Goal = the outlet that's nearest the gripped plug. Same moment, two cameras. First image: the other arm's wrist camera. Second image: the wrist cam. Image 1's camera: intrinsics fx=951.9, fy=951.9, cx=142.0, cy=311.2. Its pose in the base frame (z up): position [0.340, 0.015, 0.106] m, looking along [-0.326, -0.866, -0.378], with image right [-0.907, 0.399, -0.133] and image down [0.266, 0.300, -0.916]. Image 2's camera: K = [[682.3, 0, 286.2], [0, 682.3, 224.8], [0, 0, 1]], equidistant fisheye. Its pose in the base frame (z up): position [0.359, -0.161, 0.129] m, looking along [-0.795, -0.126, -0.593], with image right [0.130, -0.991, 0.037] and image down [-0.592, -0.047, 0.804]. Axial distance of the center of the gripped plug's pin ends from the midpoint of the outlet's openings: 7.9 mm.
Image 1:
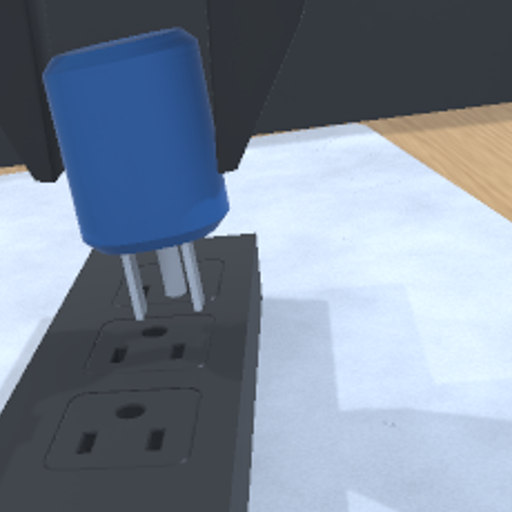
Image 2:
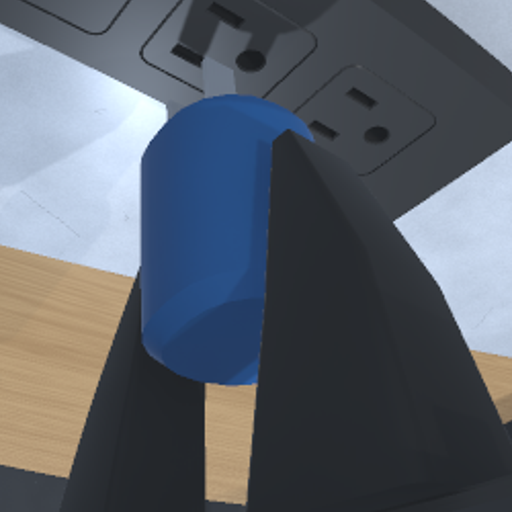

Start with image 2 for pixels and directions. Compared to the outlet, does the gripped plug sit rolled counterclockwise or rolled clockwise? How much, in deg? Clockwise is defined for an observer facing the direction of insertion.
0°
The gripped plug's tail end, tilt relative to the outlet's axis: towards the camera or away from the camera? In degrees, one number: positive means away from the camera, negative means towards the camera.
-3
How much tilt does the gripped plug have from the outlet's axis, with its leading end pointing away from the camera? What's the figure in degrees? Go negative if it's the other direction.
3
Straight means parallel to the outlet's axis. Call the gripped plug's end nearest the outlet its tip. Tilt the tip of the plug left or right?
Right
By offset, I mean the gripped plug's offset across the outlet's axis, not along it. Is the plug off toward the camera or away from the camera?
away from the camera
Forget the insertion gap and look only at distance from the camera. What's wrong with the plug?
Too far from the camera.
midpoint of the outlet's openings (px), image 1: [151, 342]
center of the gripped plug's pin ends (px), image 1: [173, 303]
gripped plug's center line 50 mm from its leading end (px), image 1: [123, 74]
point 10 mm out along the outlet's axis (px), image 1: [145, 301]
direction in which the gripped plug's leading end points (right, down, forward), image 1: [0.21, 0.93, 0.31]
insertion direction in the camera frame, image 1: [0.13, 0.92, 0.38]
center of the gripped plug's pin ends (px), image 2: [220, 96]
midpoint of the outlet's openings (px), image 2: [227, 48]
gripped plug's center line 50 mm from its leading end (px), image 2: [244, 310]
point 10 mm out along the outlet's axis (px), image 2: [226, 80]
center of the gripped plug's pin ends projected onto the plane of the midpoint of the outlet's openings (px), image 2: [221, 70]
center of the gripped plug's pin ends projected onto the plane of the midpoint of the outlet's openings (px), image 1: [178, 336]
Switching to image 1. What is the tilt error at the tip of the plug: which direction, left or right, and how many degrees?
Right, 5°
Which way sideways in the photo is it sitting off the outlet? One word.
right
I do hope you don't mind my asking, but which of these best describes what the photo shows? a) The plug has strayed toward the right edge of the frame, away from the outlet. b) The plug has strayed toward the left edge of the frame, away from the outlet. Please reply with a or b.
a
